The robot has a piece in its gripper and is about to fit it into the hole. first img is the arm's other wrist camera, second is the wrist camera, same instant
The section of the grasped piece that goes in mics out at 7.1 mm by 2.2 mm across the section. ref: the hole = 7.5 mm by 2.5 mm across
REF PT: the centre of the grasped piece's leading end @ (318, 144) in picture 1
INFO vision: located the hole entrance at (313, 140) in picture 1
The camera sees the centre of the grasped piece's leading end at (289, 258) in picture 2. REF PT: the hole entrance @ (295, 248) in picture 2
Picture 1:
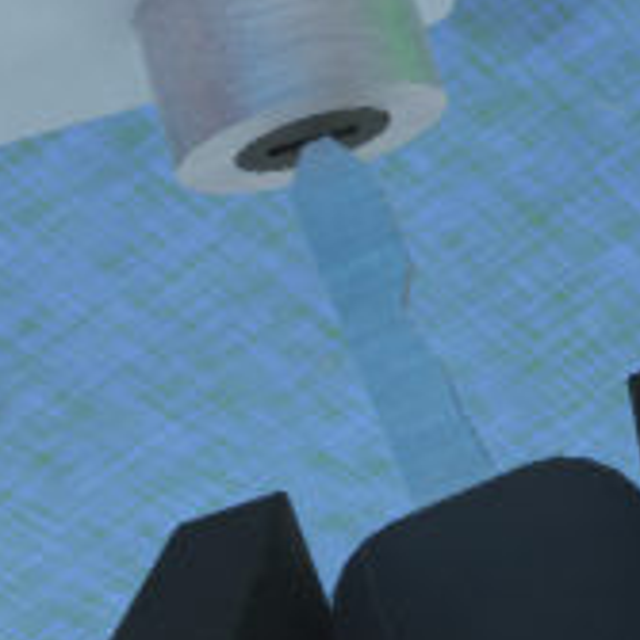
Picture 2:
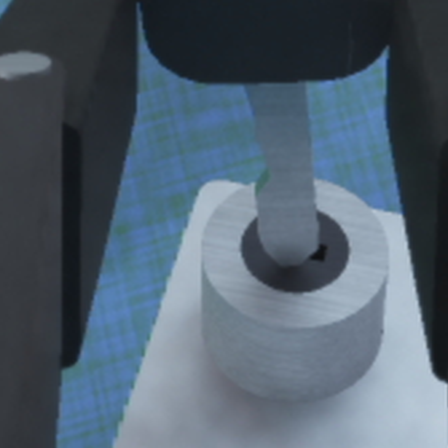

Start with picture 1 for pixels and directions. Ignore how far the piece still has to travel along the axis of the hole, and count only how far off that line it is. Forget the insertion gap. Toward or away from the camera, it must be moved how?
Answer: Away from the camera
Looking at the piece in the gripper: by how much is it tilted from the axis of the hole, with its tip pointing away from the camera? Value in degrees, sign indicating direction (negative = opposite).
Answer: 1
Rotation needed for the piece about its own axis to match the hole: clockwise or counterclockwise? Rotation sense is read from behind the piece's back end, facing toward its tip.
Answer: Clockwise
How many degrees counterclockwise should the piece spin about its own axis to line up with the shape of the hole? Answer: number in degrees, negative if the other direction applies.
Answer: -12
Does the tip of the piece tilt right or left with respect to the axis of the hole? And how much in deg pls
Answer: 5° left
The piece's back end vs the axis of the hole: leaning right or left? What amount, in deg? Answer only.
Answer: 5° right
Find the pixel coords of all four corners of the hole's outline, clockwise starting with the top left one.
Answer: (267, 148), (357, 123), (358, 132), (269, 157)
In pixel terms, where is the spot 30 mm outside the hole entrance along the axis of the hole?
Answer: (421, 496)
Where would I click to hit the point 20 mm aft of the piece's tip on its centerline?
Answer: (412, 373)
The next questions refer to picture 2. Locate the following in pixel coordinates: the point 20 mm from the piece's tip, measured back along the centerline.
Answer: (278, 138)
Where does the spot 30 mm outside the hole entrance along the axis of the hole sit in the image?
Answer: (302, 63)
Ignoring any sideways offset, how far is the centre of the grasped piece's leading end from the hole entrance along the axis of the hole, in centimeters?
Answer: 0.12 cm
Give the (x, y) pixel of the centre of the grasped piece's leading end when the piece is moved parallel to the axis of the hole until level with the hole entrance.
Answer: (289, 265)
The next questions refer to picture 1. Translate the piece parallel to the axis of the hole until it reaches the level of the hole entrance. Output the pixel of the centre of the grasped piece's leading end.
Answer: (314, 129)
